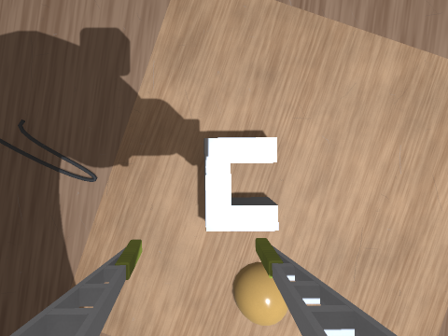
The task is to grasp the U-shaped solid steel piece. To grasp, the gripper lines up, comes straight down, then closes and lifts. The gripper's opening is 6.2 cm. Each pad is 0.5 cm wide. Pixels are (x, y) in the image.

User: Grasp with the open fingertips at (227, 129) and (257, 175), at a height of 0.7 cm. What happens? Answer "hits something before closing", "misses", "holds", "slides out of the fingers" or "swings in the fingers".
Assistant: swings in the fingers
